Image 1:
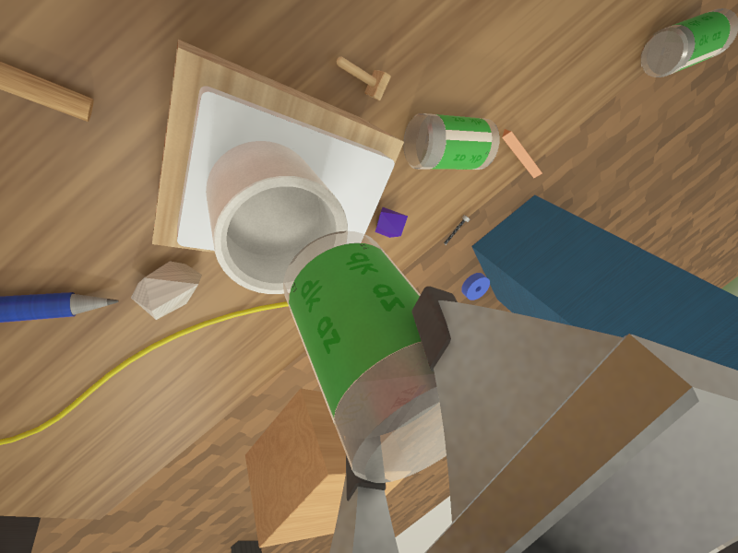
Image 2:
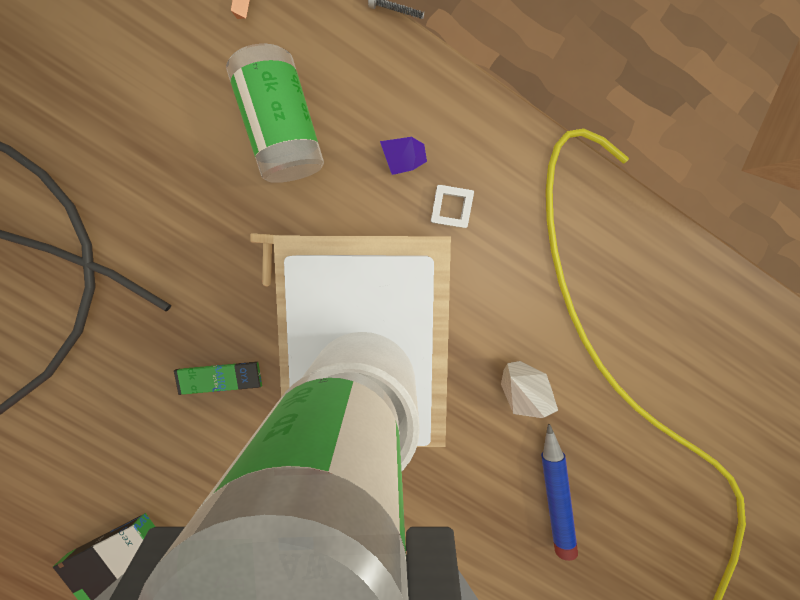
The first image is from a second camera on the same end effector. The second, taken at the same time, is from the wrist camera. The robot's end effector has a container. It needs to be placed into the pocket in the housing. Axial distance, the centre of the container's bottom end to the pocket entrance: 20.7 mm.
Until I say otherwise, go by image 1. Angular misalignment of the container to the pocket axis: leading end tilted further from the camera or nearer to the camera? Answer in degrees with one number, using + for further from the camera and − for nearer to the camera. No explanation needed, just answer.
-2
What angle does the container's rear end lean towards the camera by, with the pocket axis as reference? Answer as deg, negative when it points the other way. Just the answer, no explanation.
-2
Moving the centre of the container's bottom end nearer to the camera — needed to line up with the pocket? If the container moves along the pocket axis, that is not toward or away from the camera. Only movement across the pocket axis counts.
yes
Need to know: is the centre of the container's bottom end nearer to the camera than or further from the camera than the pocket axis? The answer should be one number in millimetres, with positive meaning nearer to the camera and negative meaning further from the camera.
-7.4
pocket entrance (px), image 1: [286, 241]
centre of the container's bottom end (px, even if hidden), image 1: [334, 274]
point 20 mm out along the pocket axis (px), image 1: [300, 271]
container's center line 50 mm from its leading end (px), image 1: [406, 395]
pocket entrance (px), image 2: [350, 429]
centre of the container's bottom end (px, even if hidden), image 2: [337, 426]
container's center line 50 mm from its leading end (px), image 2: [292, 576]
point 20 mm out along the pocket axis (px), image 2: [340, 463]
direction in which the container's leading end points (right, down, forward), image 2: [-0.03, -0.13, 0.99]
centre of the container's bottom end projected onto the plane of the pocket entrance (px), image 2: [347, 397]
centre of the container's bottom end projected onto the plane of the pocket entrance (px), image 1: [316, 244]
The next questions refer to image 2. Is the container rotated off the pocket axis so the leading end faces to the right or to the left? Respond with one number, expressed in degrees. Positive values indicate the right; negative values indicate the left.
-1
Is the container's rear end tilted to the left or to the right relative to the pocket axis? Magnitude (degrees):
right, 1°
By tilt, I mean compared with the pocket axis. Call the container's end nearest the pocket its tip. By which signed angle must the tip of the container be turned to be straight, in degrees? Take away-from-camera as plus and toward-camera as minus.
-2°
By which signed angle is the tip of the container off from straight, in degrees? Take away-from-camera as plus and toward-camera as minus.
+2°
